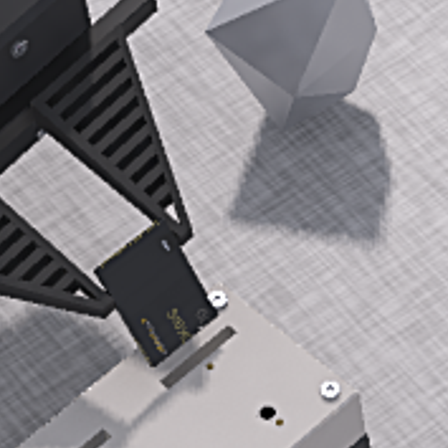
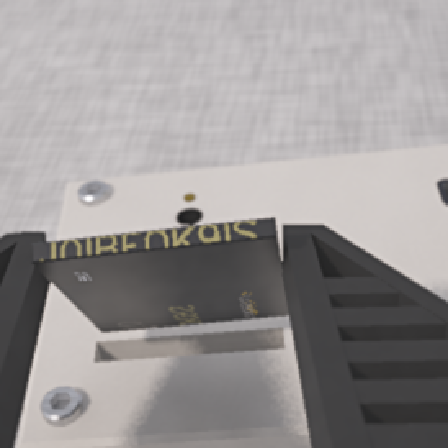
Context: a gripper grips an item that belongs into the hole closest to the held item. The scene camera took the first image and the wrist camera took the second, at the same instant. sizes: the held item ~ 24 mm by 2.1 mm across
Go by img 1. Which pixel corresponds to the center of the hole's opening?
(198, 356)
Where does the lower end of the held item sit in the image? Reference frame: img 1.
(185, 341)
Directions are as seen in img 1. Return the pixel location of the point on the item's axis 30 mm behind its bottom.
(132, 250)
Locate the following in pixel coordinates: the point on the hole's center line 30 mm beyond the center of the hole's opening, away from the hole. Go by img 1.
(182, 290)
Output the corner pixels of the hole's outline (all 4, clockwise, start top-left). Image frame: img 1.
(159, 381), (228, 324), (237, 332), (168, 389)
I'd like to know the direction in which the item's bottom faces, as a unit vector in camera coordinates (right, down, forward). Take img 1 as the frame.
[0.37, 0.72, 0.58]
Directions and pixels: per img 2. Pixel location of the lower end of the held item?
(193, 317)
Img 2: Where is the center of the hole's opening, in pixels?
(188, 345)
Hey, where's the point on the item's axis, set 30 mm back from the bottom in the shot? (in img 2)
(155, 246)
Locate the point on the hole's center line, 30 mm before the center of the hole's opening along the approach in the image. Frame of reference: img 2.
(155, 165)
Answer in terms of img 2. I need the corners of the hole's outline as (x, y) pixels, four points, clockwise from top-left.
(96, 341), (283, 327), (285, 348), (93, 362)
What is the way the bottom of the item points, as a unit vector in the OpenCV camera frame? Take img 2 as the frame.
[0.18, 0.40, 0.90]
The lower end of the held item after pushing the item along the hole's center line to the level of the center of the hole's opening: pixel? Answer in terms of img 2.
(200, 355)
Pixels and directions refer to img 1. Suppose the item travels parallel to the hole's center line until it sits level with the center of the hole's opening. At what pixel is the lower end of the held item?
(189, 356)
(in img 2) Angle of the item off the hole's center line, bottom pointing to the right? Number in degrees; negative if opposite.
+5.1
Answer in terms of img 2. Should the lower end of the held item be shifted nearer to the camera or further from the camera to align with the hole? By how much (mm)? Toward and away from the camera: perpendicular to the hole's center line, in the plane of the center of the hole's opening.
Further, 2.2 mm
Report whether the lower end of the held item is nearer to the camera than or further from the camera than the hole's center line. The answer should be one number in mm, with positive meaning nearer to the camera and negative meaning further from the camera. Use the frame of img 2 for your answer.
+2.2
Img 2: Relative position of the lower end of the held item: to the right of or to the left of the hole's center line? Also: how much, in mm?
Right, 1.3 mm
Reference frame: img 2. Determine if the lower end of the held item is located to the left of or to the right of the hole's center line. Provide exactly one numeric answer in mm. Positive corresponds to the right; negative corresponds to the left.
+1.3
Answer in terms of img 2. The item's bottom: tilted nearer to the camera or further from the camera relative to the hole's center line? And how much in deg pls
Further, 30.6°
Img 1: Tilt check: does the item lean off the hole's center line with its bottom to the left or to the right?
Right
